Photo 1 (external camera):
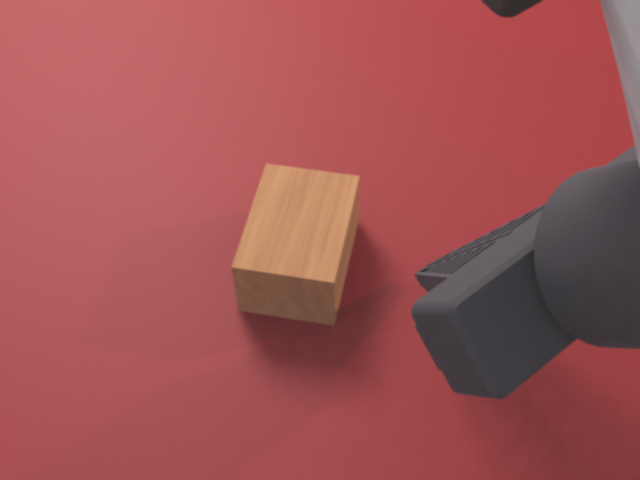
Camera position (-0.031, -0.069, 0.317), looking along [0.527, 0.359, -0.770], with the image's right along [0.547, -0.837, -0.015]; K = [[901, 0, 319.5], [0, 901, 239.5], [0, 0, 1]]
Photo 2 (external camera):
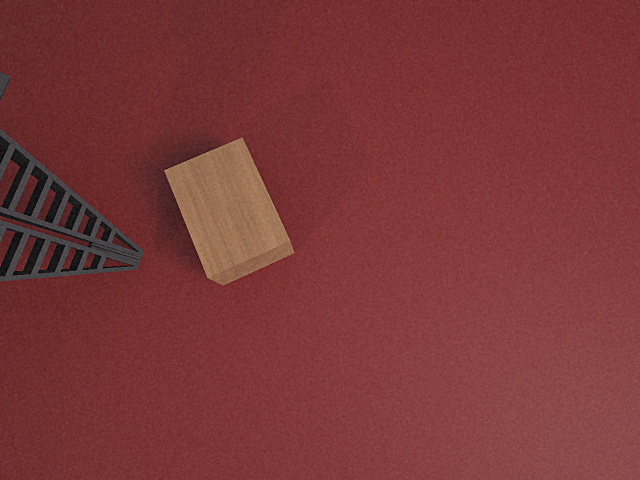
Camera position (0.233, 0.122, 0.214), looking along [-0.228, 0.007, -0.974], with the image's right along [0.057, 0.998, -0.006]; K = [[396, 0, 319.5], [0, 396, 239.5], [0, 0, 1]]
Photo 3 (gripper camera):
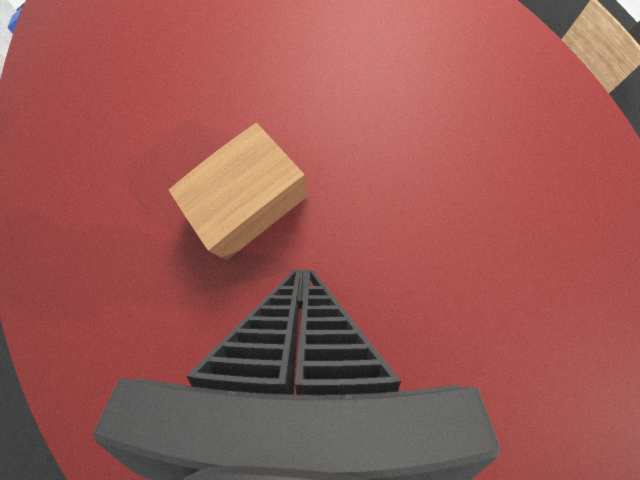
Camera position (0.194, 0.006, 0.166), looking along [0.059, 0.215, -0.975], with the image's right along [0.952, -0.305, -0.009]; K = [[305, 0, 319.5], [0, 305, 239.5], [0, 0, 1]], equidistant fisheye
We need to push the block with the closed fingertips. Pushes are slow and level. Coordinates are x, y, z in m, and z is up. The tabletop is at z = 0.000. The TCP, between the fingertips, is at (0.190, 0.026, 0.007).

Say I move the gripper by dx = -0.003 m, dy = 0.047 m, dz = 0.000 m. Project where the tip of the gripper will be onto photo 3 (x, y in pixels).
(273, 195)

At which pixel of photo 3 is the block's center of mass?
(239, 192)

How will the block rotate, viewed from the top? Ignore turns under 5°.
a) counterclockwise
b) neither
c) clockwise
a
